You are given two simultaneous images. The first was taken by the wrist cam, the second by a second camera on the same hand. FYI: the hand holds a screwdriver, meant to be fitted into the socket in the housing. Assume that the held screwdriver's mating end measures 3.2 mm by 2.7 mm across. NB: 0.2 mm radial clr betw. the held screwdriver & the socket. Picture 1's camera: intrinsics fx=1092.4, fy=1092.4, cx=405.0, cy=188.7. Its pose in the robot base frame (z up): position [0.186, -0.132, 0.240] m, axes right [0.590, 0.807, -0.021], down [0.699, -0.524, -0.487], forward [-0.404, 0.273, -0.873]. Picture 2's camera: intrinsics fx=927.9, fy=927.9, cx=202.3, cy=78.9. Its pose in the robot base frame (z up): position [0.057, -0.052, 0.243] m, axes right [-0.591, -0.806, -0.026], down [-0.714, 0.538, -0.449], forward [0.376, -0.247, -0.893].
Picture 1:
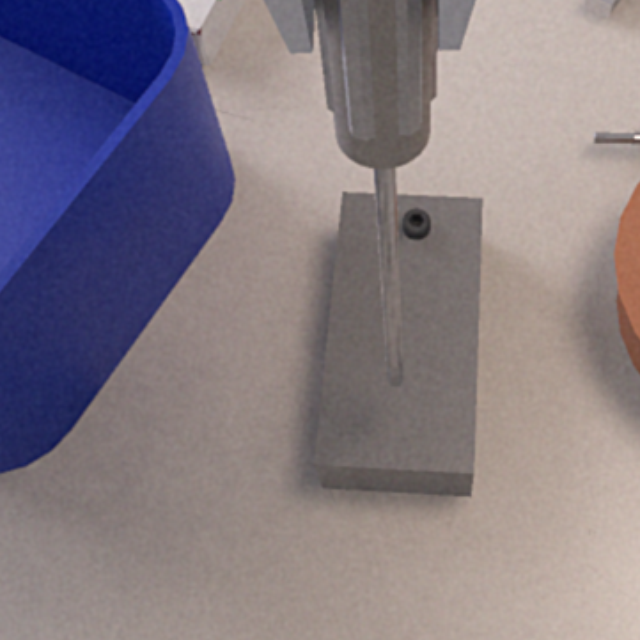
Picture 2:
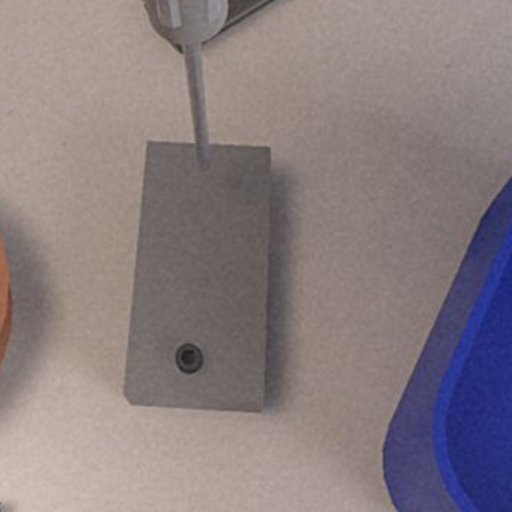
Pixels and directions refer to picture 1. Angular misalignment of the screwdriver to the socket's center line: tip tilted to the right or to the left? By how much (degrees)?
Left, 1°
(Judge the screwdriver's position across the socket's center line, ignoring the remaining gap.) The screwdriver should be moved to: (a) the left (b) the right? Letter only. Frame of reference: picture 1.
b
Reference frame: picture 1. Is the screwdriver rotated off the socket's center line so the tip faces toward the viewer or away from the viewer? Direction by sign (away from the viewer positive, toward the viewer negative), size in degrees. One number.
-4
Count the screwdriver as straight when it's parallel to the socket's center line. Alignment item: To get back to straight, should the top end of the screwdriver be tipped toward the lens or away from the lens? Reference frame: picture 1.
The top end should be tipped 4° toward the lens.
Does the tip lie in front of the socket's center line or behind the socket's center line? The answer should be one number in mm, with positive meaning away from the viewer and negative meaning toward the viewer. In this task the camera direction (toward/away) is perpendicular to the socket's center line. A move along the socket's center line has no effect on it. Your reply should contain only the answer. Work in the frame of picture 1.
-42
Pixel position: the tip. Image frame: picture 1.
[395, 380]
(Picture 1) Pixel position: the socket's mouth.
[416, 220]
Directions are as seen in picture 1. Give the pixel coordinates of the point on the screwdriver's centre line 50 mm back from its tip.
[388, 251]
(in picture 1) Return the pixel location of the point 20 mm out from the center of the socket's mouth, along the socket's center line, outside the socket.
[415, 175]
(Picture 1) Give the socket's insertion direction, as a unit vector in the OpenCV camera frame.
[0.02, 0.49, 0.87]
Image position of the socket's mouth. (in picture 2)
[188, 357]
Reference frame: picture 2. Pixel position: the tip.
[204, 165]
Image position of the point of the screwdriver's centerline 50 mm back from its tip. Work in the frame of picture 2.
[196, 86]
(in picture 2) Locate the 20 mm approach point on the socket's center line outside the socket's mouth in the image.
[184, 339]
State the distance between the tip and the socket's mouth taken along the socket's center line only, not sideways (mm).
13 mm
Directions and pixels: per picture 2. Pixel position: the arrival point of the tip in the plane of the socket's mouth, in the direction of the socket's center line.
[205, 184]
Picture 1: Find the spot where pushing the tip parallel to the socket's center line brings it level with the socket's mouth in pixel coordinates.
[397, 402]
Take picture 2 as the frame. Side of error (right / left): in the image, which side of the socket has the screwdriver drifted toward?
Right
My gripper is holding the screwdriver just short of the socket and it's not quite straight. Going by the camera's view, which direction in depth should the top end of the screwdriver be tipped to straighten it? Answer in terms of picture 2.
Away from the camera
